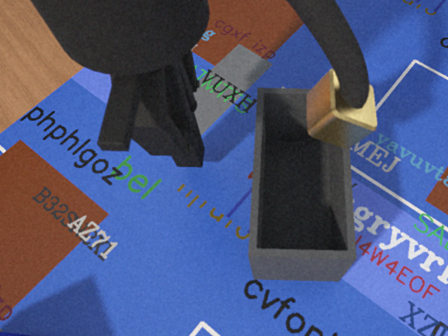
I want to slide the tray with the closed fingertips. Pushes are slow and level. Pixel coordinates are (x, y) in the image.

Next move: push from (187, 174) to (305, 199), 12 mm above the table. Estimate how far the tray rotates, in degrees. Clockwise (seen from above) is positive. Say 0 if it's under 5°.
0
